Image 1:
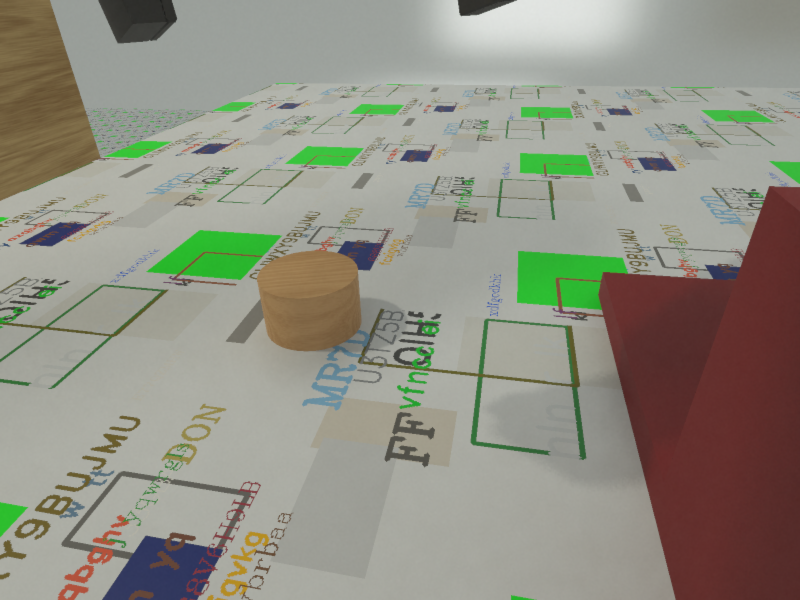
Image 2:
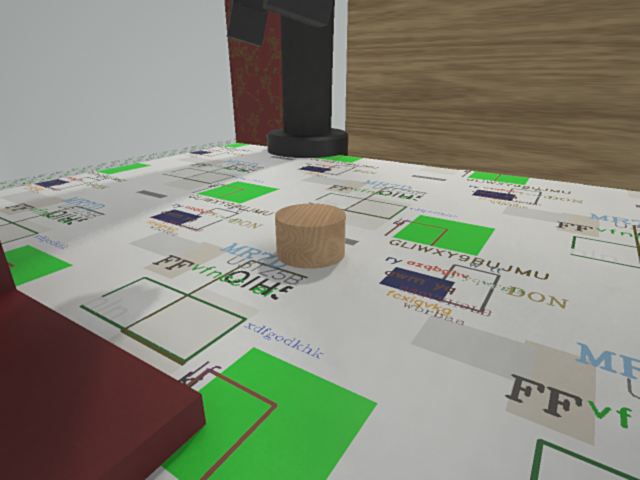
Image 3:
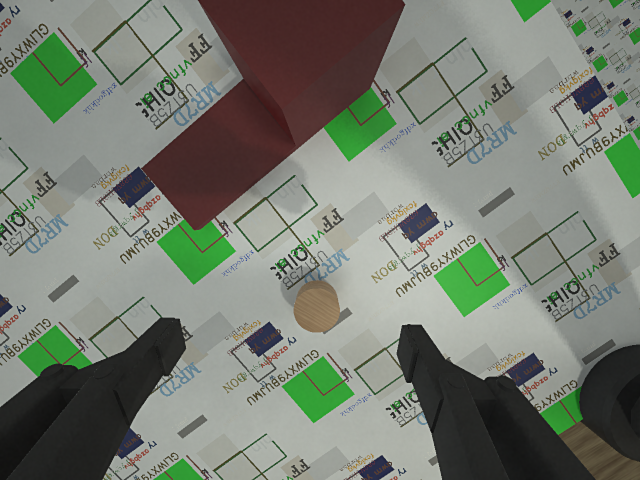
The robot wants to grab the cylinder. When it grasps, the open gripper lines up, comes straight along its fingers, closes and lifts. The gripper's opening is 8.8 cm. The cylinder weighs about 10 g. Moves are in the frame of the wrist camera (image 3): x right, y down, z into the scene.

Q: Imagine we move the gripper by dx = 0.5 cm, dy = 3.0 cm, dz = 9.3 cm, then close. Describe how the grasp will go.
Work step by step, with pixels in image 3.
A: Open fingertips: (255, 326) and (368, 329)
Their height above the table: 0.6 cm
Way in: clear.
The fingers overlap it by 1.3 cm from their tips.
They meet a corner or a slope.
That's too steep for friction to hold.
Answer: It slips out as the fingers close.
